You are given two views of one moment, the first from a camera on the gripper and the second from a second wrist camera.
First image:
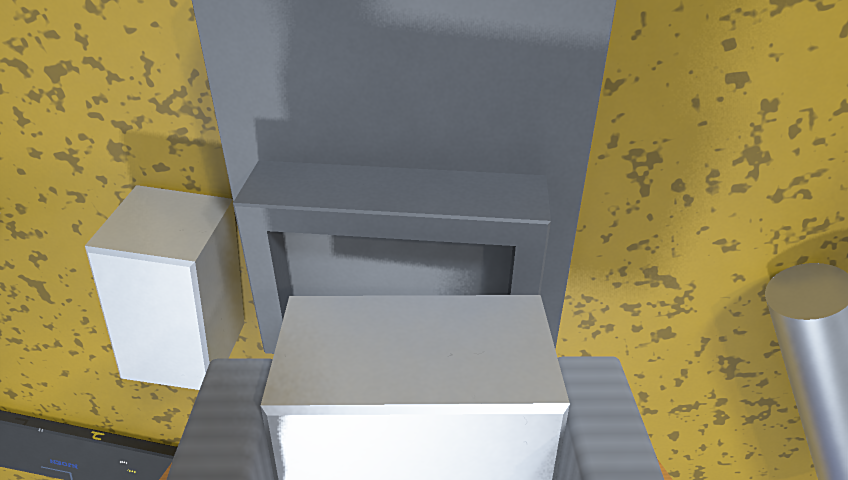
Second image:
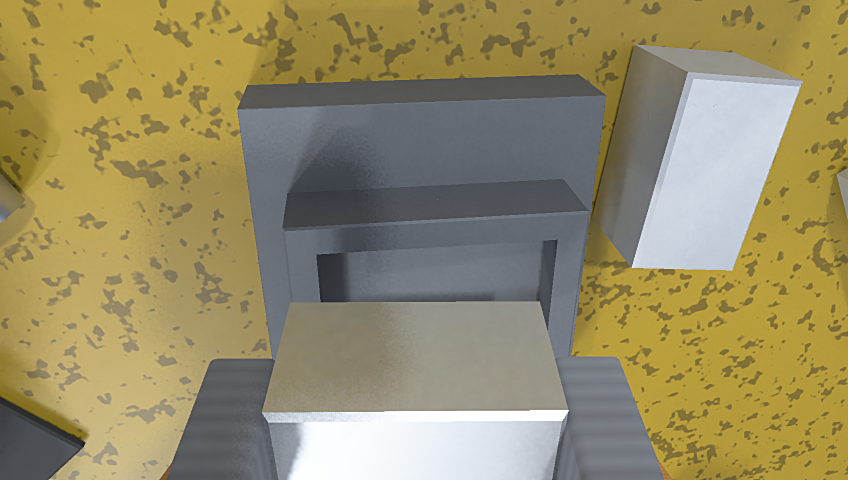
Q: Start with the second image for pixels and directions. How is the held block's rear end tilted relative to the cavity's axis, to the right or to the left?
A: Left
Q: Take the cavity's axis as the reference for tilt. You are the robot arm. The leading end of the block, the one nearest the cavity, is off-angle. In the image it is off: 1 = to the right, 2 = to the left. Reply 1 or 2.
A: 1
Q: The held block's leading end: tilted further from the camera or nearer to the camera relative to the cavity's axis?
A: Nearer
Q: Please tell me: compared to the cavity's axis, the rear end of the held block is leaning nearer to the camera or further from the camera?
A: Further
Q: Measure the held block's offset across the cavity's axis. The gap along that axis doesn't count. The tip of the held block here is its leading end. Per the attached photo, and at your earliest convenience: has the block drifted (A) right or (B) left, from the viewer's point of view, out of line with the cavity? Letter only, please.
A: B
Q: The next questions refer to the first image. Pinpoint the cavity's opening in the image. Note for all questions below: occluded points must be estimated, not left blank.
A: [391, 295]
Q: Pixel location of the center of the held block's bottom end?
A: [415, 345]
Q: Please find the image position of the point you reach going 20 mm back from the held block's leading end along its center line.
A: [415, 445]
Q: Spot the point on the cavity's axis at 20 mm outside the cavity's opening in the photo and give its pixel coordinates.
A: [373, 382]
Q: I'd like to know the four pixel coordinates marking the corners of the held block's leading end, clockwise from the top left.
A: [296, 297], [533, 296], [522, 388], [308, 390]
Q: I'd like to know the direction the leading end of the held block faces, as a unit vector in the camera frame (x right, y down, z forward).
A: [-0.01, -0.54, 0.84]
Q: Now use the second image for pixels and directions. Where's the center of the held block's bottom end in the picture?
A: [415, 351]
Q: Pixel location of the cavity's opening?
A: [438, 307]
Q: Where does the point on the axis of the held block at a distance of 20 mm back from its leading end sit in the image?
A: [415, 451]
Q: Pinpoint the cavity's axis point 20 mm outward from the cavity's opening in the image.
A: [457, 382]
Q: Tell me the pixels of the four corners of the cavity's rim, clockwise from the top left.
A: [316, 254], [557, 239], [545, 353], [326, 371]
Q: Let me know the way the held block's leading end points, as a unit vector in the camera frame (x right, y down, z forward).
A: [-0.01, -0.54, 0.84]
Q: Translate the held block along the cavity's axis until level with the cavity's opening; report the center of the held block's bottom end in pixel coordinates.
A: [408, 310]
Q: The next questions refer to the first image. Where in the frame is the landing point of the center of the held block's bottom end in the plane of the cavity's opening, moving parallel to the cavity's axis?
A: [422, 297]
